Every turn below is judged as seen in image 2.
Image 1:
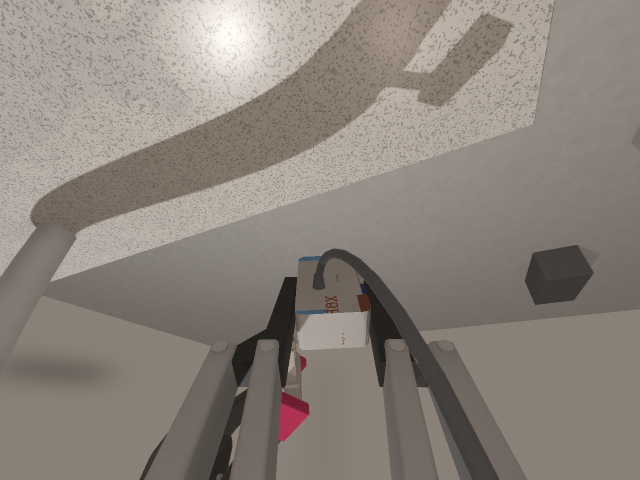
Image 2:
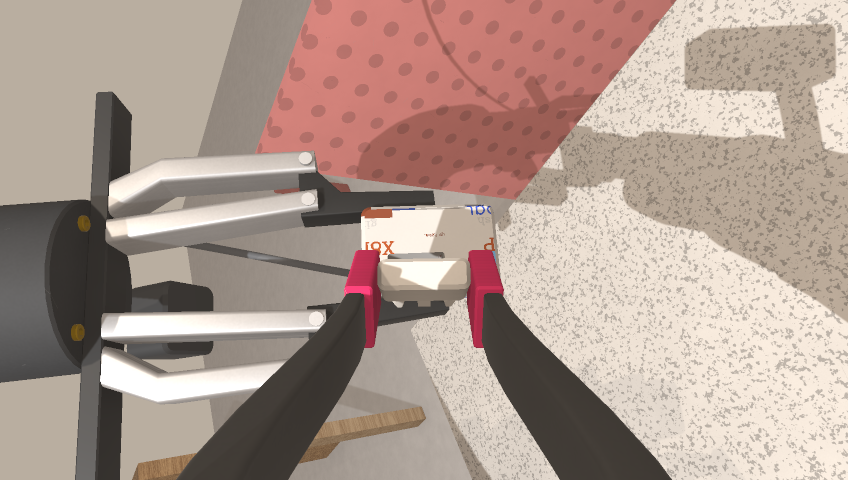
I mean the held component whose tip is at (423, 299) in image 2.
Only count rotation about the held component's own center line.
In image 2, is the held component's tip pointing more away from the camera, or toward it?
Away

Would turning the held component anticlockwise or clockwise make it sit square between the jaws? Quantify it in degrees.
1° clockwise

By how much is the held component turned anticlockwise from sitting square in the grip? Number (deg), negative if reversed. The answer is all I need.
1
